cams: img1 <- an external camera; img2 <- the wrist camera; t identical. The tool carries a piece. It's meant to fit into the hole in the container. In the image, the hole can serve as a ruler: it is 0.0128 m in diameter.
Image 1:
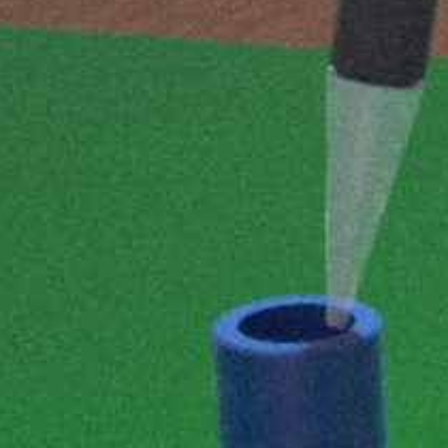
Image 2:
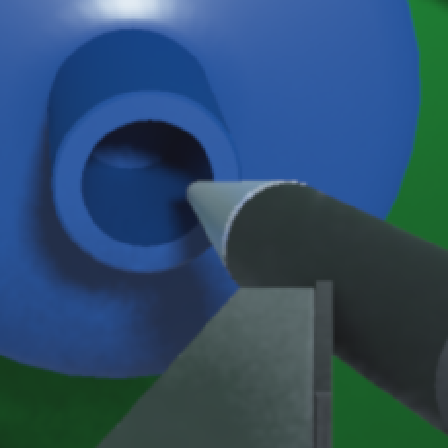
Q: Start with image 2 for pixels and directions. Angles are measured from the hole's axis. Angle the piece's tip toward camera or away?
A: toward
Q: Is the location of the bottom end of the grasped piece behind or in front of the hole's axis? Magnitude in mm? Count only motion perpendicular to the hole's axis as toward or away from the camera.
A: Behind, 2.1 mm
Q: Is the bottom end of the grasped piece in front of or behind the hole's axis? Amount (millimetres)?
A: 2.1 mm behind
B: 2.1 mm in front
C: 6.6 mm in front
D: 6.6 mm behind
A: A
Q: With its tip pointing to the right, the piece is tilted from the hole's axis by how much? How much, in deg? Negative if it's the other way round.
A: -11.5
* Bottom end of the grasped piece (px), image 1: [335, 324]
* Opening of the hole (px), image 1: [296, 322]
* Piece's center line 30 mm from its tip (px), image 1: [379, 52]
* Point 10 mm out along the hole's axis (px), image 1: [291, 234]
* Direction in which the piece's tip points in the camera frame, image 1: [-0.18, 0.97, 0.17]
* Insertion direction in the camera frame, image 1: [0.02, 0.96, 0.28]
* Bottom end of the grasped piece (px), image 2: [197, 193]
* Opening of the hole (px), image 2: [147, 183]
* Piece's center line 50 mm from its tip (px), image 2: [378, 297]
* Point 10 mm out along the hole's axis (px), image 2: [155, 215]
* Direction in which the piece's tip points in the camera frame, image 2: [-0.33, -0.08, 0.94]
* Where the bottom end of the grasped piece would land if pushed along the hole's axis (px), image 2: [196, 192]
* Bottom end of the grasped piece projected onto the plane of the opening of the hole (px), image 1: [336, 327]
